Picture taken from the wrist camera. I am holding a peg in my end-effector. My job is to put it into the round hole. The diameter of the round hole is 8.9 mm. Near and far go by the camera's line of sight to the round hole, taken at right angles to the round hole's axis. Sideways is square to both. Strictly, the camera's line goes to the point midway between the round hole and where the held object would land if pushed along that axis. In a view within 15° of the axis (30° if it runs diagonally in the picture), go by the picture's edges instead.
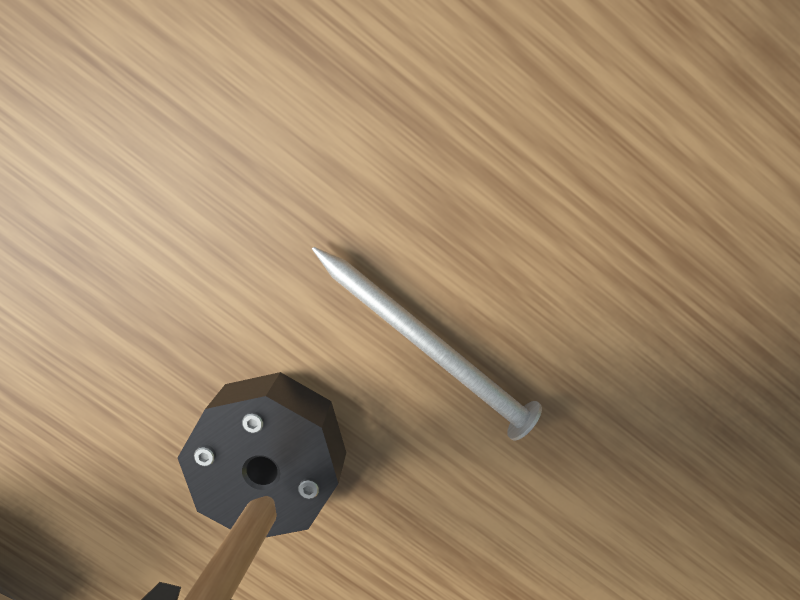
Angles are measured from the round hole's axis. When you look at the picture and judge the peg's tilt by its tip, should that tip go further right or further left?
The tip should go further left.
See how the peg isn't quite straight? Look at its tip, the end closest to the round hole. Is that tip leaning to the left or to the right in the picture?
Right
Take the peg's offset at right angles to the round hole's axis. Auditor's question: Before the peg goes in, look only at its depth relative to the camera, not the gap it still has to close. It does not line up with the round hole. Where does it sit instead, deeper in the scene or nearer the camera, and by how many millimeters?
Deeper in the scene, 0.8 mm
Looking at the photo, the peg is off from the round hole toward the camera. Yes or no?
No
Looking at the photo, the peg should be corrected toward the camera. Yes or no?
Yes
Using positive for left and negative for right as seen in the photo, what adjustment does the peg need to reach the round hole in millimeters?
+4.9 mm
